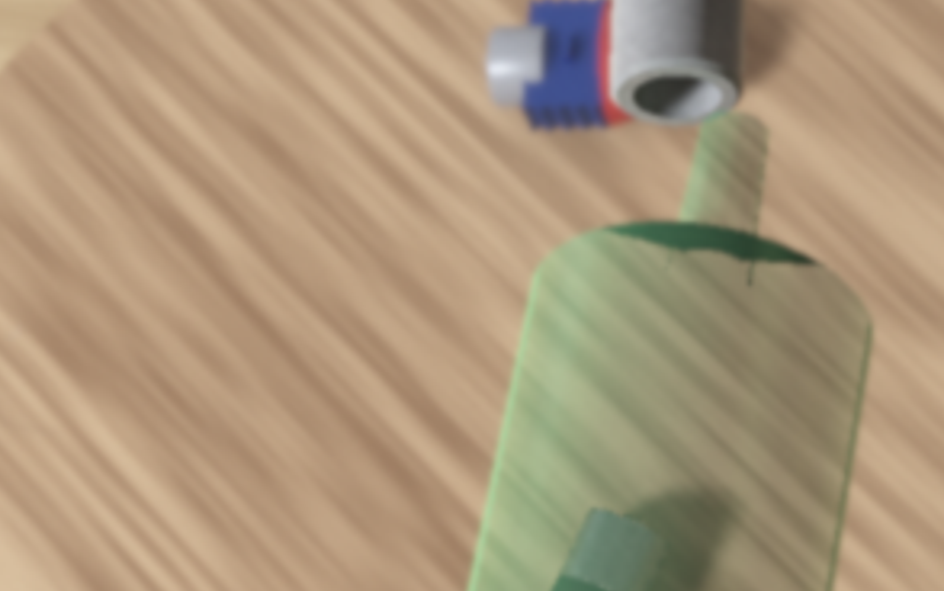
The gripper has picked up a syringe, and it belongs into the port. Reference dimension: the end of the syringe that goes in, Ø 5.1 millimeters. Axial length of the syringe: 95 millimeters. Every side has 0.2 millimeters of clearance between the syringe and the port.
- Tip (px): [735, 130]
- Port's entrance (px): [676, 97]
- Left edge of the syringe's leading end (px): [702, 126]
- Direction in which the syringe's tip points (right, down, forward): [0.19, -0.92, 0.34]
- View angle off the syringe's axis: 56°
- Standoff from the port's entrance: 2.3 mm
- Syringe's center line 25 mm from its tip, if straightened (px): [726, 521]
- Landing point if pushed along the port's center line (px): [736, 95]
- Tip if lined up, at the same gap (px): [675, 131]
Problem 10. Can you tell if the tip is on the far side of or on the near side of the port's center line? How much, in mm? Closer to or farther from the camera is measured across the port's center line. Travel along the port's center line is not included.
Near side, 0.2 mm
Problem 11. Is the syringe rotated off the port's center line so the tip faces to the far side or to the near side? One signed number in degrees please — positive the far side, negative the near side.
6
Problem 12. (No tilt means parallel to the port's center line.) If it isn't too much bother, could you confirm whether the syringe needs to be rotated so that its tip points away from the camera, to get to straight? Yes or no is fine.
No
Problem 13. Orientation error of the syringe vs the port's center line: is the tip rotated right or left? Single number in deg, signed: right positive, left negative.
8
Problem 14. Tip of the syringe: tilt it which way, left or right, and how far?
8° to the left
